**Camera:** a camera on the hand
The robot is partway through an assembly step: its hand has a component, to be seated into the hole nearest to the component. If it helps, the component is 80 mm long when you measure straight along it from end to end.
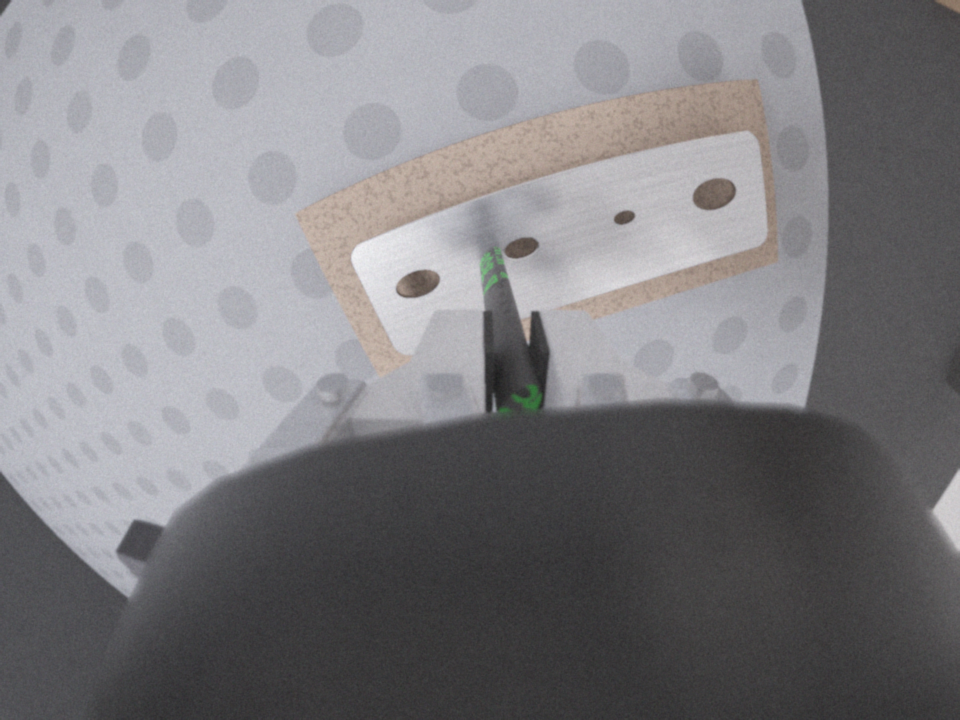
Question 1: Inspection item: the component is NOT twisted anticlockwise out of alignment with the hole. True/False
False
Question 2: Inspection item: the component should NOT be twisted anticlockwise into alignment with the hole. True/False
True
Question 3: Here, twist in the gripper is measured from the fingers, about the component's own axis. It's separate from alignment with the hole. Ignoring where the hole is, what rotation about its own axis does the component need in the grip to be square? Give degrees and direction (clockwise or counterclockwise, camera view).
31° counterclockwise
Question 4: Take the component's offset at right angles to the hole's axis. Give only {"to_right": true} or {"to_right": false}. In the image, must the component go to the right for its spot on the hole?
{"to_right": true}
